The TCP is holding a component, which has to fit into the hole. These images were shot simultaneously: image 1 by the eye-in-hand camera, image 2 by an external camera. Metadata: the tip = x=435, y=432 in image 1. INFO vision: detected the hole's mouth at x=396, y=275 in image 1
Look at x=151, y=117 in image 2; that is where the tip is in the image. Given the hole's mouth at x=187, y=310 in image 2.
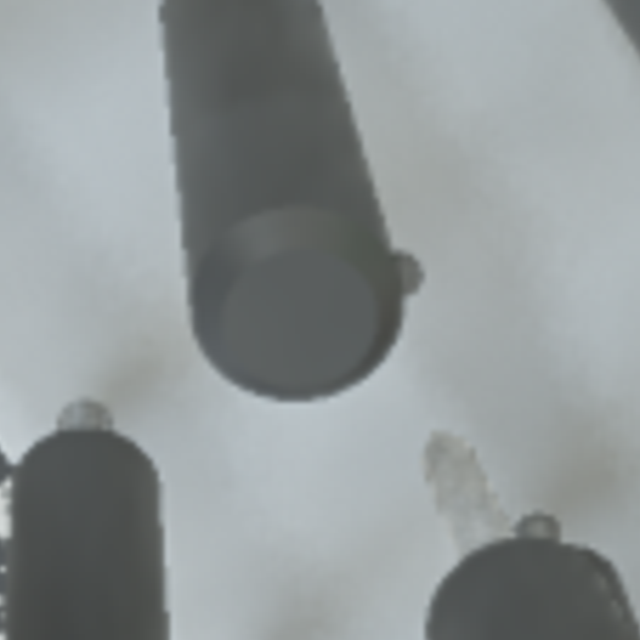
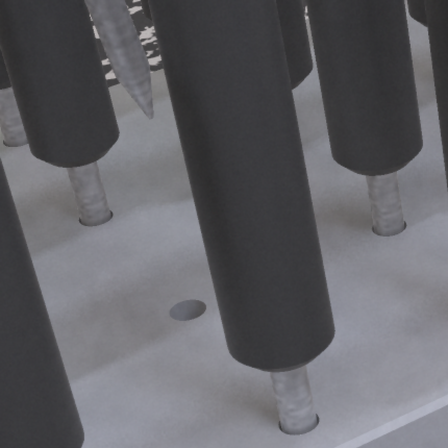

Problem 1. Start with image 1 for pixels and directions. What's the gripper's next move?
Swing the component's tail end 3° left and 7° away from the camera, pivoting on its tip. Shift the component 1 mm right and 1 mm towards the camera. Then slide it straight in.

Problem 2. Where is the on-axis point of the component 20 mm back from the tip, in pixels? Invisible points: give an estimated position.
x=472, y=516

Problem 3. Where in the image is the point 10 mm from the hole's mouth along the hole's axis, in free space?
x=408, y=317

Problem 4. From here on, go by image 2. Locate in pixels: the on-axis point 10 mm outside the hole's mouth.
x=173, y=252

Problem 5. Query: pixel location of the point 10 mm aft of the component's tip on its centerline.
x=124, y=50

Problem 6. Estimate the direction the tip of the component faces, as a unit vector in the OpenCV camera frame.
[0.21, 0.77, 0.60]

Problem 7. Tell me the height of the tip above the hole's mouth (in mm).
31

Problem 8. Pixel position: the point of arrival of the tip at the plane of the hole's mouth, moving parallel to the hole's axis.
x=197, y=309

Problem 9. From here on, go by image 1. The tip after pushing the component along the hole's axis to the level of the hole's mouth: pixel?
x=394, y=288

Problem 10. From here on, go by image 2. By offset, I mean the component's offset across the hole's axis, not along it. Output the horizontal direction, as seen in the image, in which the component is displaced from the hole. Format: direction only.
right
